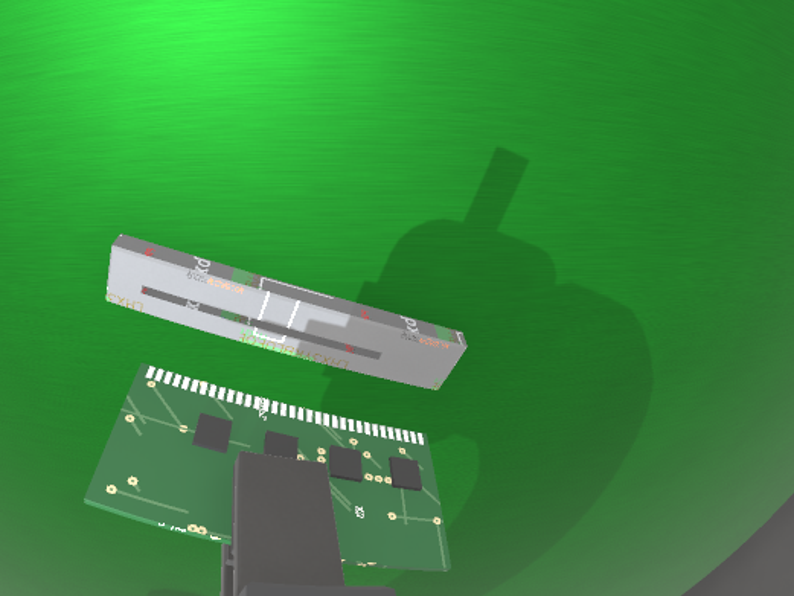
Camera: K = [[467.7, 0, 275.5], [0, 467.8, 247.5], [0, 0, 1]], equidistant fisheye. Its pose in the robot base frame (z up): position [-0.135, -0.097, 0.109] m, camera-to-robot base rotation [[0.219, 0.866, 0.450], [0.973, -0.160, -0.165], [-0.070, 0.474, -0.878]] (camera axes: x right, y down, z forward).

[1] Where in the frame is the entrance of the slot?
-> [263, 325]

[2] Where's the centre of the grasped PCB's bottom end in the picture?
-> [290, 406]

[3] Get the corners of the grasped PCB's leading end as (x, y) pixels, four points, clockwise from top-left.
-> [147, 363], [421, 432], [418, 436], [146, 368]

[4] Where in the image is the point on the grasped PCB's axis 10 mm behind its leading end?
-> [287, 440]

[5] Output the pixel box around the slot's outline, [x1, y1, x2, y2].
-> [141, 285, 381, 359]

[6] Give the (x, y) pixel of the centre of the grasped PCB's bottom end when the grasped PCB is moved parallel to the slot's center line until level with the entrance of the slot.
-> [295, 327]

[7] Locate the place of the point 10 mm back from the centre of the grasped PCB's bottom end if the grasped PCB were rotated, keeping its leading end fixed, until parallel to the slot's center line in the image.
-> [287, 441]

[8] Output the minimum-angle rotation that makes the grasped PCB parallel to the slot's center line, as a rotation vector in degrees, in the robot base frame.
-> [0, 1, 0]

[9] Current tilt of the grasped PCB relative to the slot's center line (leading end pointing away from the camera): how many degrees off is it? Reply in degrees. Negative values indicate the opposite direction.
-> 1

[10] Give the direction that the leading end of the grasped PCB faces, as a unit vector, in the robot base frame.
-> [0.01, 0.00, -1.00]

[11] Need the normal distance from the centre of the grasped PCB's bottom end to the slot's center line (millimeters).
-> 8.7
